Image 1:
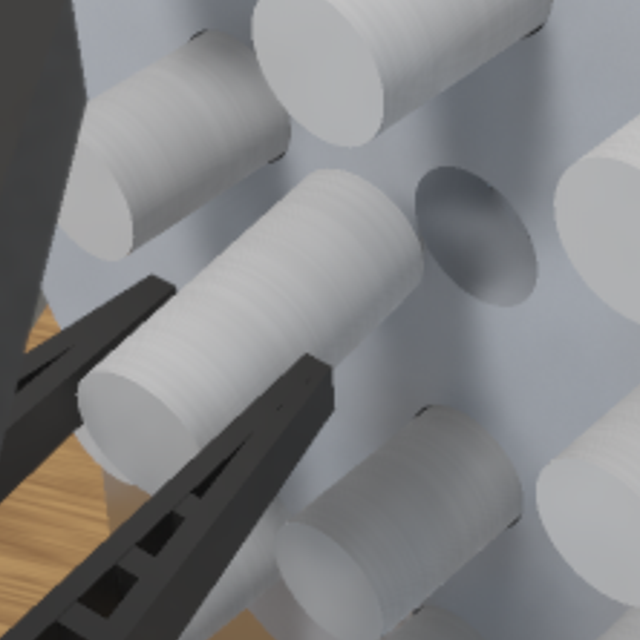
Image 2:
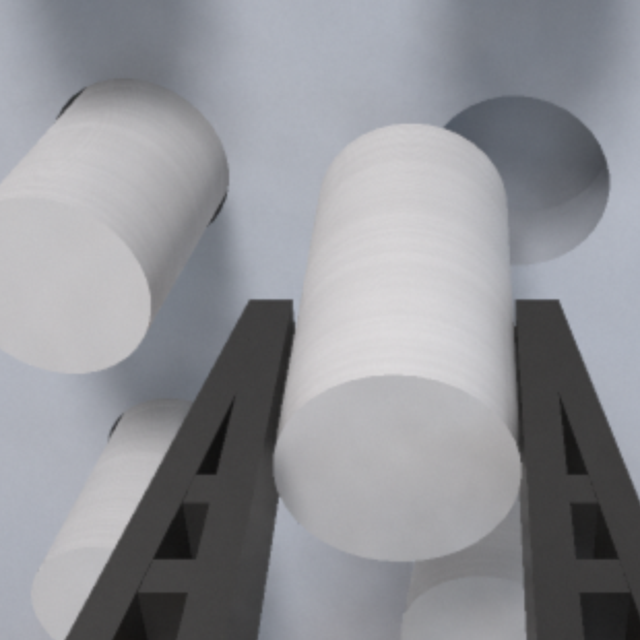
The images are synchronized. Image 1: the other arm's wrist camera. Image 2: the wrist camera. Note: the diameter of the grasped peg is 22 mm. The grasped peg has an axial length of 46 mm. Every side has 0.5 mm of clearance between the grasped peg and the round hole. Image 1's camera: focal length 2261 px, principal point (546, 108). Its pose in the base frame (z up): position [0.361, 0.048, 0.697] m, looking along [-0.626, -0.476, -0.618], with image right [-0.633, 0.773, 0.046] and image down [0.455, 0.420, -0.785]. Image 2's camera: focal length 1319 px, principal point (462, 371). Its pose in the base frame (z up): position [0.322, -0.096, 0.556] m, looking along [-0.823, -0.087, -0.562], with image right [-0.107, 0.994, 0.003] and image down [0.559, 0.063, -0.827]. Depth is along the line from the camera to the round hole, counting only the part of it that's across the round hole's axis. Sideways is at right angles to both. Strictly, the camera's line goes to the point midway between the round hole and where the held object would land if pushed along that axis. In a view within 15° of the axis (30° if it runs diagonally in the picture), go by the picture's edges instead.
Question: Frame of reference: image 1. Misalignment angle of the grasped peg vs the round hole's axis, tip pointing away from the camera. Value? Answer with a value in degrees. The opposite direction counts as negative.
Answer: +1
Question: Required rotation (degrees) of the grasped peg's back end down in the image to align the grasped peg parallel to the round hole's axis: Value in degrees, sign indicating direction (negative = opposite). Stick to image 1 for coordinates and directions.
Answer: -7
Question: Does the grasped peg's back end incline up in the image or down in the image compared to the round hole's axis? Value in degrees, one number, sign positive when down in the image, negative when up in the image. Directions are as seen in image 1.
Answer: +7
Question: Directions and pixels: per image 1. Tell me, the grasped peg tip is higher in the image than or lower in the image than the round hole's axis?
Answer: higher
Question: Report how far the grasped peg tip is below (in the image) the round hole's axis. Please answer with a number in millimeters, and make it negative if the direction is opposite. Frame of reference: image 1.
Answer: -10.1
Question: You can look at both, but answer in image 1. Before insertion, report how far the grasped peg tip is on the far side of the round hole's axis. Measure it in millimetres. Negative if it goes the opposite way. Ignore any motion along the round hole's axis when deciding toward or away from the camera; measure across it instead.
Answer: +5.3
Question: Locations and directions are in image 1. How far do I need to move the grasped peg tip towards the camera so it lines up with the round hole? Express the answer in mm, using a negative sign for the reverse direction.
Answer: +5.3
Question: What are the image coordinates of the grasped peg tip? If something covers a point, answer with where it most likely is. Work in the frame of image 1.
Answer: (360, 233)
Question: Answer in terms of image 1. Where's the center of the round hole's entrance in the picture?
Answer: (474, 237)
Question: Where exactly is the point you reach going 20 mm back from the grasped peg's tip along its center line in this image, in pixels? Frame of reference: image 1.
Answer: (271, 317)
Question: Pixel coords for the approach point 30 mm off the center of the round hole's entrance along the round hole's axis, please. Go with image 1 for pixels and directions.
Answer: (328, 346)
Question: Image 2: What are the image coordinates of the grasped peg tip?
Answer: (413, 209)
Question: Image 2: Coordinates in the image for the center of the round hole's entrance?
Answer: (516, 183)
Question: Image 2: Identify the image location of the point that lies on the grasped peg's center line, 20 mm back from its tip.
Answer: (407, 306)
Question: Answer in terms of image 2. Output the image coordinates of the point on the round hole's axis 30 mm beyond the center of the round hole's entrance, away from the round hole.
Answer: (495, 309)
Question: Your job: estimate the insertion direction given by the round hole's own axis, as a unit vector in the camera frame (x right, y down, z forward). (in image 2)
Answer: [0.11, -0.56, 0.82]
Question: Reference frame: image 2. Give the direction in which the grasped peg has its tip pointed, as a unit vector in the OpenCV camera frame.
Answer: [0.00, -0.60, 0.80]
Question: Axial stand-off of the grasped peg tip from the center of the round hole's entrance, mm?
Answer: 11.8 mm
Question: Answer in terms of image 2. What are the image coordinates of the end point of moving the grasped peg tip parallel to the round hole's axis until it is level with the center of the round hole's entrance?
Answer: (426, 165)
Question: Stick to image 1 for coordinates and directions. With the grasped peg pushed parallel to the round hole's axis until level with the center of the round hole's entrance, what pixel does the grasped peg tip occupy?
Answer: (416, 193)
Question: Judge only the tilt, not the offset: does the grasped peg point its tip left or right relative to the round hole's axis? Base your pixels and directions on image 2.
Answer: left
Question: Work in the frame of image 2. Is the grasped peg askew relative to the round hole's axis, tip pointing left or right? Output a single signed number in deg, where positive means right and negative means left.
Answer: -7
